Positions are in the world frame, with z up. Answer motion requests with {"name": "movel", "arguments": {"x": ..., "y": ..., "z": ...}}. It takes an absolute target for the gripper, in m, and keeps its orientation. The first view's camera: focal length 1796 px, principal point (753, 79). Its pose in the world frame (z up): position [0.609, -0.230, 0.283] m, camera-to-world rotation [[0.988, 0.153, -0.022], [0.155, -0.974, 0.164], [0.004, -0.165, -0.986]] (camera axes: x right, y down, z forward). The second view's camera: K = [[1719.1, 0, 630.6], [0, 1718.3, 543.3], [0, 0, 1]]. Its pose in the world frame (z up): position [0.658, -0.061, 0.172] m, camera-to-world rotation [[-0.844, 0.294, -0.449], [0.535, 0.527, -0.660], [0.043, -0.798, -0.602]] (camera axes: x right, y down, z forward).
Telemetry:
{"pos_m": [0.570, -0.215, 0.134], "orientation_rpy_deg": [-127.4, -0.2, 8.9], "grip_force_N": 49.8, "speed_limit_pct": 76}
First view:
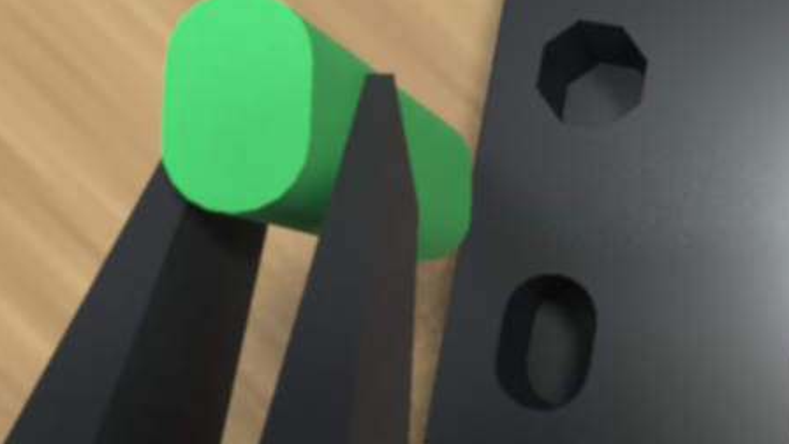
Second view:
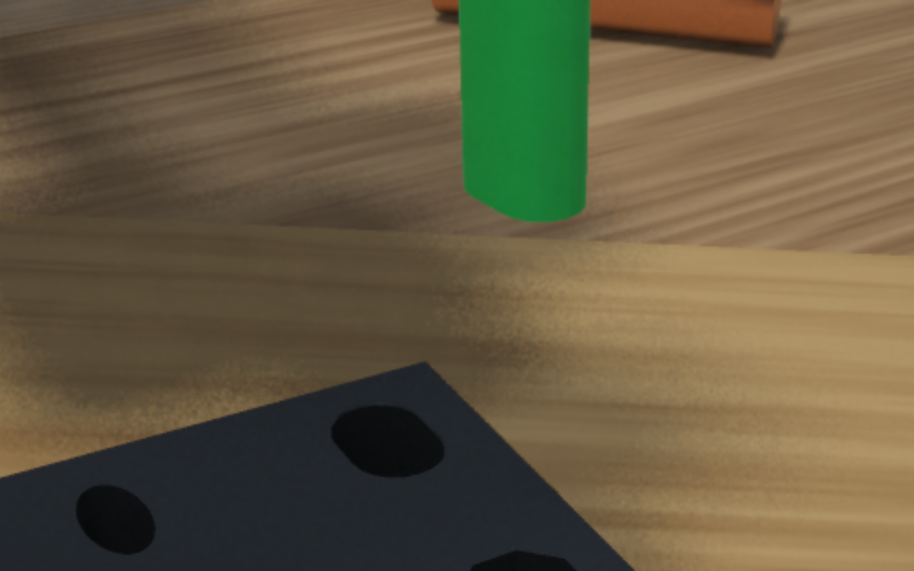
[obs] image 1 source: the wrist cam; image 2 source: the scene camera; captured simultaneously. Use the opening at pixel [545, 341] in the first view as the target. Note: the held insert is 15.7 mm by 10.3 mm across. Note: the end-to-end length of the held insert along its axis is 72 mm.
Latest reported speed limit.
76%

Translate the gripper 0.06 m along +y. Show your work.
Now at [0.570, -0.215, 0.134]
Move by [0.000, 0.060, 0.000]
x: 0.570 + 0.000 = 0.570
y: -0.215 + 0.060 = -0.155
z: 0.134 + 0.000 = 0.134
Final answer: {"name": "movel", "arguments": {"x": 0.570, "y": -0.155, "z": 0.134}}
